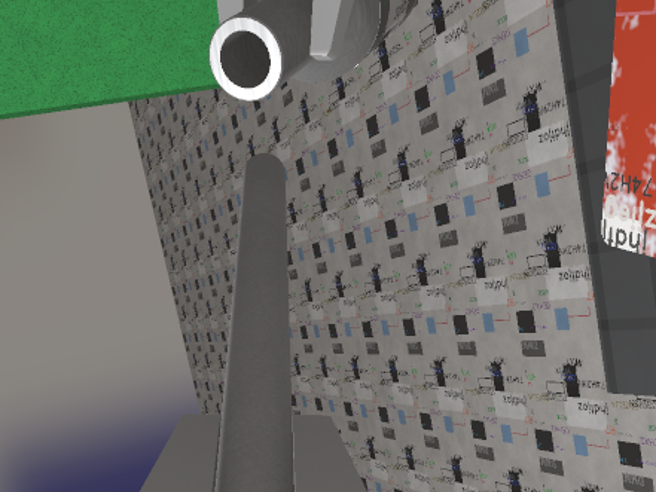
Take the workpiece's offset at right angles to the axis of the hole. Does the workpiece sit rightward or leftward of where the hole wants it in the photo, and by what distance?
Rightward, 5.8 mm
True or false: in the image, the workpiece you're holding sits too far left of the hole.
False
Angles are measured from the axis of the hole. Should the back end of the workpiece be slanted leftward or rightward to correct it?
It should be slanted leftward.
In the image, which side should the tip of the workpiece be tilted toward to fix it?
Right
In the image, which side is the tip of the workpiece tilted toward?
Left
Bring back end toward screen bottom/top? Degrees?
Toward screen bottom, 2°
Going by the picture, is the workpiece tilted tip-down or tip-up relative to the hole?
tip-down
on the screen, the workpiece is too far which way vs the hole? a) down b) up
a
